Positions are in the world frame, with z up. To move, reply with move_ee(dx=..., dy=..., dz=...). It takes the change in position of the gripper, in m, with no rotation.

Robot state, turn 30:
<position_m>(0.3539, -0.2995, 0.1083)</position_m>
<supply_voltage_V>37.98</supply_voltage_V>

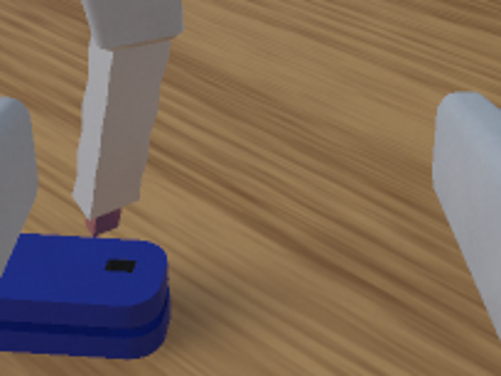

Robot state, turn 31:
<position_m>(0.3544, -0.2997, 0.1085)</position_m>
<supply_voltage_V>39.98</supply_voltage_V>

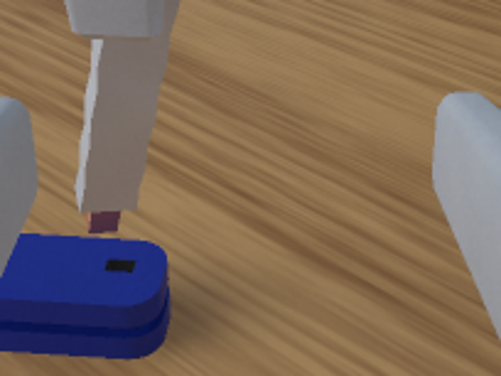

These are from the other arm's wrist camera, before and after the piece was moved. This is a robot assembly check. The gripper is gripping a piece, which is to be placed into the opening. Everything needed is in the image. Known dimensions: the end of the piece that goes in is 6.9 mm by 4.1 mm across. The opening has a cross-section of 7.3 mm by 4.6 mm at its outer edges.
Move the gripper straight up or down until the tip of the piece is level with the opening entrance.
move_ee(dx=0.0000, dy=0.0000, dz=-0.0169)
